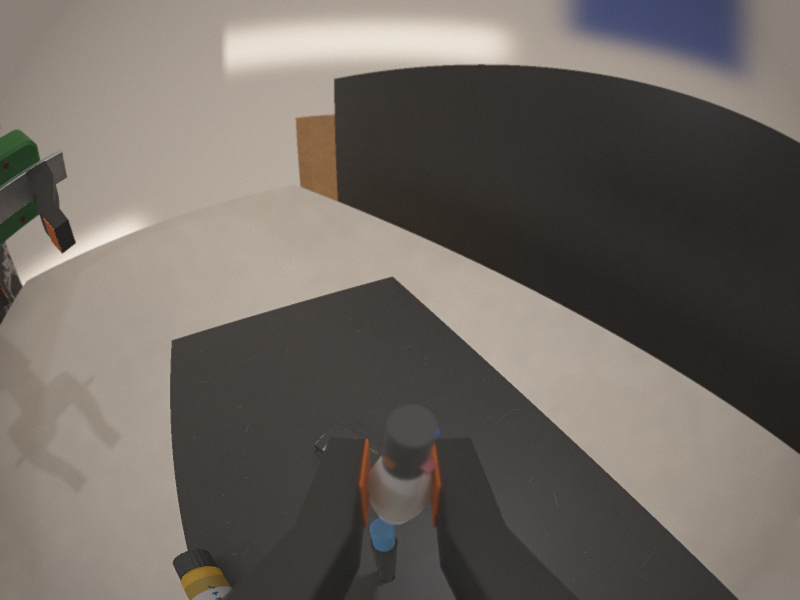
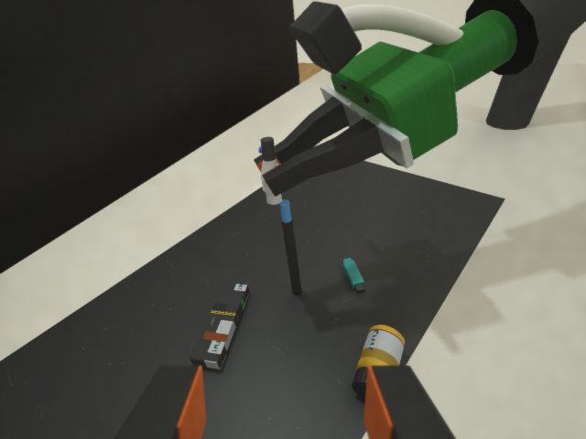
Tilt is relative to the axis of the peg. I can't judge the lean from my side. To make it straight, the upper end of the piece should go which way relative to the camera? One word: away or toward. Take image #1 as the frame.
away

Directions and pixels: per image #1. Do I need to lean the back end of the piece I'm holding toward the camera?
No.

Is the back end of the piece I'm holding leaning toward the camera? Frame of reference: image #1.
Yes.

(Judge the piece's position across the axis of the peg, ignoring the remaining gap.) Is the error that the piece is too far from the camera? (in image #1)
Yes

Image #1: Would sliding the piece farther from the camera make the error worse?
Yes

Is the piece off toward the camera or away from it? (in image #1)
away

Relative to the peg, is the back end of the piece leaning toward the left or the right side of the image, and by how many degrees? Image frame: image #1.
Toward the right side, 3 degrees

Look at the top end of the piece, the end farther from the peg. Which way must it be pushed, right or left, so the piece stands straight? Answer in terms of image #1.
Left

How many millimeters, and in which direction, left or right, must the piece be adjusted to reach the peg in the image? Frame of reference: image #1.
4 mm, left
